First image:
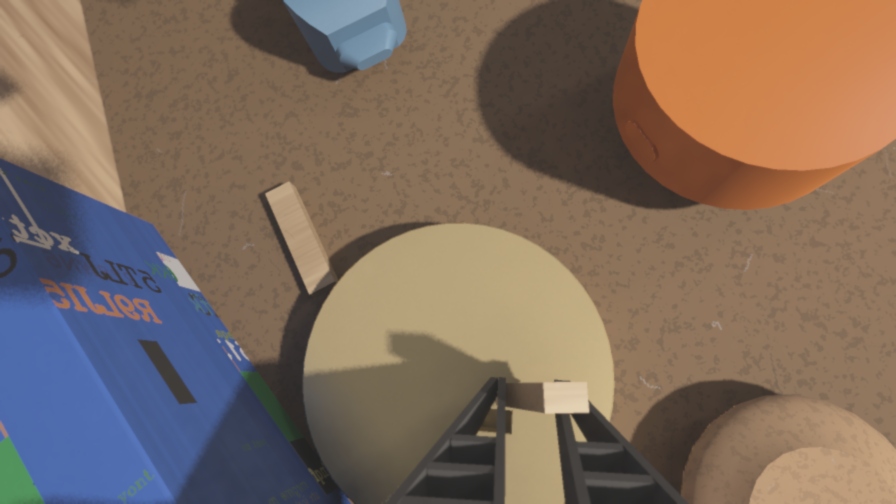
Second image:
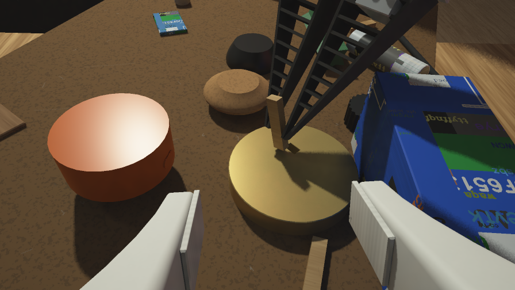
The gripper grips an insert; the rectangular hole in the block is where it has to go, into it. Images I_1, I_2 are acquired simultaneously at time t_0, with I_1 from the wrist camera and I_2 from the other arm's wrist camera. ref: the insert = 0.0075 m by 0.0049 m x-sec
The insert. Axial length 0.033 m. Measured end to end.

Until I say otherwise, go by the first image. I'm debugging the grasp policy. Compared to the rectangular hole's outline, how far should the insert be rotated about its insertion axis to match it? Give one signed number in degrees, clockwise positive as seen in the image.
5°
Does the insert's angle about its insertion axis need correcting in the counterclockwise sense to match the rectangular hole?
No.
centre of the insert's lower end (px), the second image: [281, 146]
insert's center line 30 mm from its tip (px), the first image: [560, 397]
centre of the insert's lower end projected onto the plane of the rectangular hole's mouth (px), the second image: [280, 149]
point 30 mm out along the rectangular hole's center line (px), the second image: [299, 109]
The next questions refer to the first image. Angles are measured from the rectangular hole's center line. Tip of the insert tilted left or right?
Left
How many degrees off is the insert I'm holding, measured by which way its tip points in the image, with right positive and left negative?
-15°
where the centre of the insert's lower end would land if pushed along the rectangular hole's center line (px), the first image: [511, 393]
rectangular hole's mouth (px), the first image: [494, 420]
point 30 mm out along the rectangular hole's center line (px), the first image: [489, 435]
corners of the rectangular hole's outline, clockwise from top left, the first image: [478, 407], [512, 410], [510, 433], [476, 430]
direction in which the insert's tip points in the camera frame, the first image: [-0.17, 0.24, 0.95]
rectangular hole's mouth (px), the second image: [292, 148]
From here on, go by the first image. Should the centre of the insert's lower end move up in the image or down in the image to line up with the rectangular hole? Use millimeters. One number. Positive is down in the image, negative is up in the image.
6
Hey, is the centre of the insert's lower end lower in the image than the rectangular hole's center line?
no
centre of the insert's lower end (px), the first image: [511, 393]
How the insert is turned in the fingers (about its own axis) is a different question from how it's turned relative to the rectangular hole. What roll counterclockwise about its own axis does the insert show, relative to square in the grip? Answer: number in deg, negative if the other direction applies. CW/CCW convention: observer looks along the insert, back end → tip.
4
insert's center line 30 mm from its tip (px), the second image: [274, 102]
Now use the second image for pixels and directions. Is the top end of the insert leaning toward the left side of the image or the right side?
Left side
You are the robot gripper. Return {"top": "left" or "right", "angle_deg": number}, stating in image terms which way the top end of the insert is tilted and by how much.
{"top": "left", "angle_deg": 13}
